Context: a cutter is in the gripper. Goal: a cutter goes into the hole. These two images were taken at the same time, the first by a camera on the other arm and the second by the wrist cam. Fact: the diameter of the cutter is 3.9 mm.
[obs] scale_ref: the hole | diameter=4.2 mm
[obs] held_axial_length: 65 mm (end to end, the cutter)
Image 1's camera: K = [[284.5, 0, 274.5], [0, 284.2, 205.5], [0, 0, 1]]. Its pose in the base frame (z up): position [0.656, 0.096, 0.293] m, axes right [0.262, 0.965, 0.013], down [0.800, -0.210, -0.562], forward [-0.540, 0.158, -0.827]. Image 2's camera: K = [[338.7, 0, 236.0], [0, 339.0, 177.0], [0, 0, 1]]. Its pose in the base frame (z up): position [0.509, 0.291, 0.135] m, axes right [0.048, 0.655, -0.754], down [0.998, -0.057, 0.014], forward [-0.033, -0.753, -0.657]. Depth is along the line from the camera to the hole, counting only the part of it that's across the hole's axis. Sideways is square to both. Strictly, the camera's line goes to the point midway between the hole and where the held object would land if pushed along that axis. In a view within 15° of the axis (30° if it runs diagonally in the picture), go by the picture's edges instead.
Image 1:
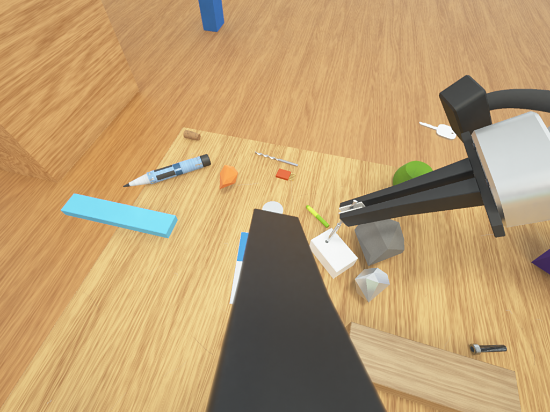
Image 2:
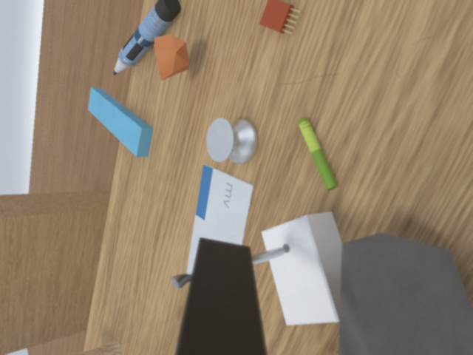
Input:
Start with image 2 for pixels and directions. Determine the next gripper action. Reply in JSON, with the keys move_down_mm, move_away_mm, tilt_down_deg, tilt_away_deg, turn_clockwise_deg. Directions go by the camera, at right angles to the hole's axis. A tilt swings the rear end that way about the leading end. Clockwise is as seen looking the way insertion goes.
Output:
{"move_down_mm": -0.8, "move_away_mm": 0.4, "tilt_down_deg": -1, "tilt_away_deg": 15, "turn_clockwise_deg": 0}
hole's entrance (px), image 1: (326, 241)
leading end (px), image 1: (328, 240)
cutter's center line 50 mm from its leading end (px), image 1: (348, 211)
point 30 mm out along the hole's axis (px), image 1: (331, 227)
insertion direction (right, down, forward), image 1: [-0.01, 0.56, 0.83]
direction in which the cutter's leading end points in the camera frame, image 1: [-0.24, 0.63, 0.74]
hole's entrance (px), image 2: (286, 248)
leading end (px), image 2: (281, 251)
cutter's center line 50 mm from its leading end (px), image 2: (208, 272)
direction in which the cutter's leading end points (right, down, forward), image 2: [0.57, 0.04, 0.82]
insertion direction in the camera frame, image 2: [0.75, -0.01, 0.66]
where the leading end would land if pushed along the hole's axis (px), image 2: (287, 249)
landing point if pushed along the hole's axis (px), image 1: (327, 241)
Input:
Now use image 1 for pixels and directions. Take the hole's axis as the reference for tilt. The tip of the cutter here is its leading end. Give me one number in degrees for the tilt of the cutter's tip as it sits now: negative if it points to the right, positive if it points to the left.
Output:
+9.7°
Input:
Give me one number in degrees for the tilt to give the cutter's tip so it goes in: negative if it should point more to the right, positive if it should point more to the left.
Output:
-9.7°
